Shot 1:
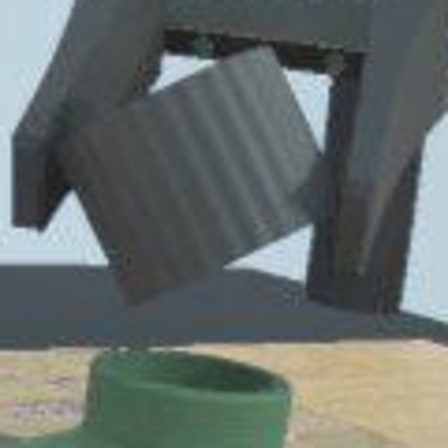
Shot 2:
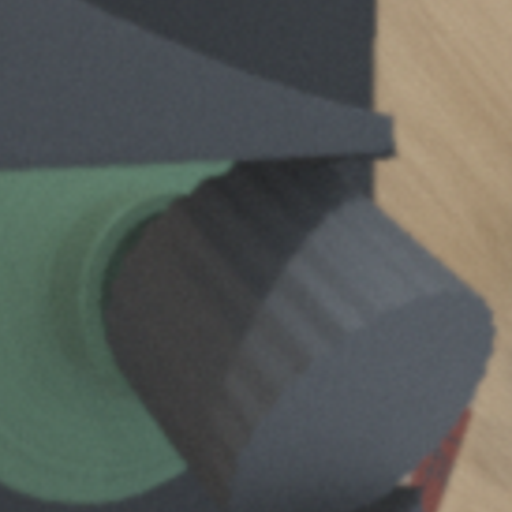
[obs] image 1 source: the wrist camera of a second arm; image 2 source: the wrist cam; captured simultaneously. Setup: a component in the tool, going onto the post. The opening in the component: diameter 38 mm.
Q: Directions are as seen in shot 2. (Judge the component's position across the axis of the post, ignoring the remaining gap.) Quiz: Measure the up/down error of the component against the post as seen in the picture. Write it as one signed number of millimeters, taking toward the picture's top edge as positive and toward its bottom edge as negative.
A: +4.2 mm
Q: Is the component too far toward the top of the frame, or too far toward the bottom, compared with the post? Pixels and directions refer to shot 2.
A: Too far toward the top
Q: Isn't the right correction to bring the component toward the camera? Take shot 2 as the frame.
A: No
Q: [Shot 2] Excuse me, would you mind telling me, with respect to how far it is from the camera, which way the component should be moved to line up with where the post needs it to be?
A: Farther from the camera
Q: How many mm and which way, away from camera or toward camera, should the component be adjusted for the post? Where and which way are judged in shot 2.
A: 4.2 mm away from the camera.
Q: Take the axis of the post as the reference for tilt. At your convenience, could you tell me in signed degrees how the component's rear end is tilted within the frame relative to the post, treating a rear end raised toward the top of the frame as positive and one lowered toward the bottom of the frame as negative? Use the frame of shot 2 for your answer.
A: -33°
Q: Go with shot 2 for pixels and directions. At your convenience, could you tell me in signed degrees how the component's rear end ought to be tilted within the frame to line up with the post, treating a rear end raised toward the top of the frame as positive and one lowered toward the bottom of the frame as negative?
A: +33°
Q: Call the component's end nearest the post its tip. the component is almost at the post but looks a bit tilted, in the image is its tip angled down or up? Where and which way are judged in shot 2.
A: its tip is angled up.
